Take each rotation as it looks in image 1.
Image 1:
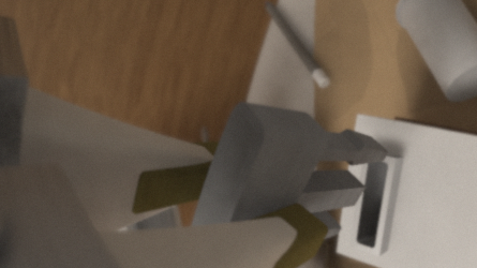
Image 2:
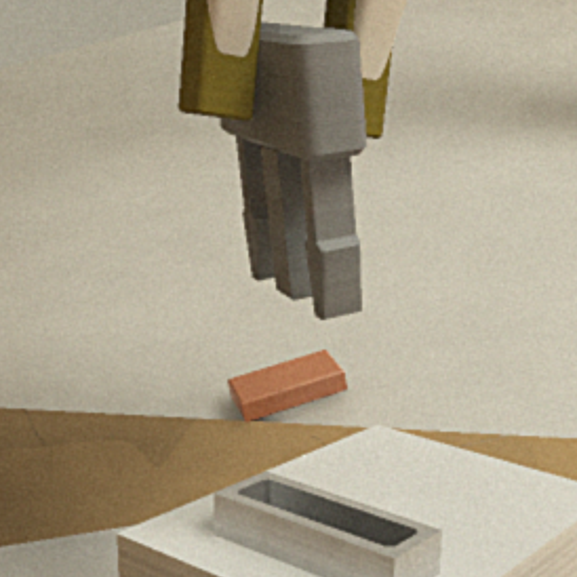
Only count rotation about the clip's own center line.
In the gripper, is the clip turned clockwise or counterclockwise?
clockwise
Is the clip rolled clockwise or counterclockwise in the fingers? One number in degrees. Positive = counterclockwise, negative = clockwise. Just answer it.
-2
